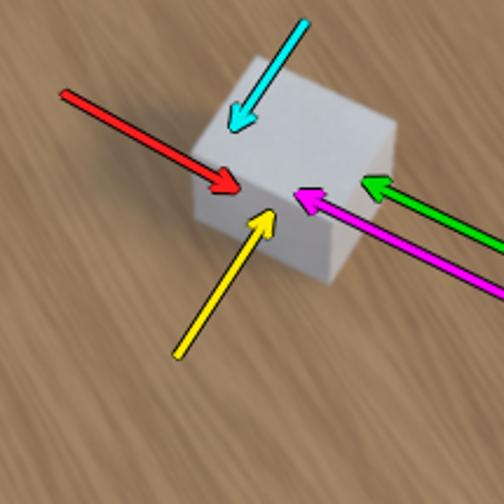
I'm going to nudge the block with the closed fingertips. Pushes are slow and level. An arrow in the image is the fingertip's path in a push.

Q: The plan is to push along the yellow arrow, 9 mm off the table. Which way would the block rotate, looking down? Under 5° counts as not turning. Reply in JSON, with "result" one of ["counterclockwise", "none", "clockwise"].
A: {"result": "none"}

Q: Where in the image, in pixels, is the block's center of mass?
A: (293, 171)
